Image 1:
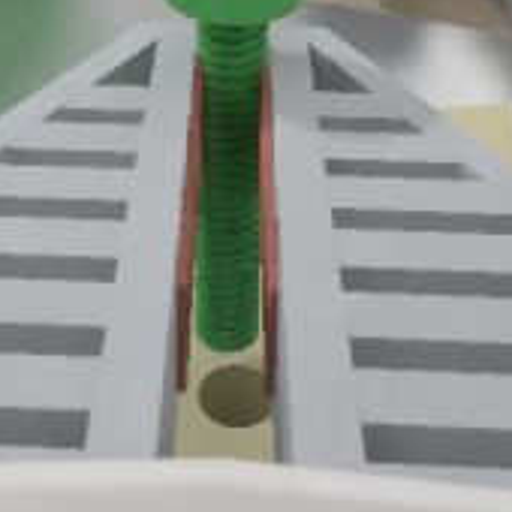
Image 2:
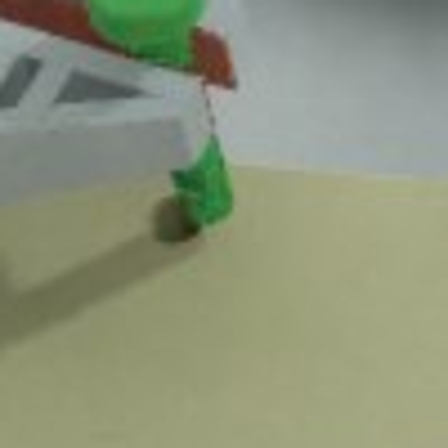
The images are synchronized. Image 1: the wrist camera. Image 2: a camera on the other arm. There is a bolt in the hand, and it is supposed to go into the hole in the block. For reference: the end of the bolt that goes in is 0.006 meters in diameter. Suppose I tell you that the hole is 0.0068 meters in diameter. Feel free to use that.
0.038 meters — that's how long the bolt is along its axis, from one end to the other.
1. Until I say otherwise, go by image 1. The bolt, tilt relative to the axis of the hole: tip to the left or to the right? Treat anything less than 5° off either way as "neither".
neither

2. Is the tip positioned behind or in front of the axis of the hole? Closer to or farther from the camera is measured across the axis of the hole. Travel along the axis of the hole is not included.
behind
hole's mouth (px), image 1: (236, 395)
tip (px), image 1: (226, 330)
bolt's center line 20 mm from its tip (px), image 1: (230, 141)
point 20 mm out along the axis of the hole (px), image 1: (241, 204)
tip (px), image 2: (209, 206)
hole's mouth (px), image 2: (175, 219)
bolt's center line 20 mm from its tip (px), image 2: (175, 94)
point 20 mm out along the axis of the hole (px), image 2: (140, 110)
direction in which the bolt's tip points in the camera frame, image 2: [0.06, 0.62, 0.78]
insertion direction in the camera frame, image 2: [0.06, 0.62, 0.78]
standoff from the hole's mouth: 3.0 mm
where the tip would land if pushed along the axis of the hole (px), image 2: (213, 221)
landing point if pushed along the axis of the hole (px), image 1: (226, 356)
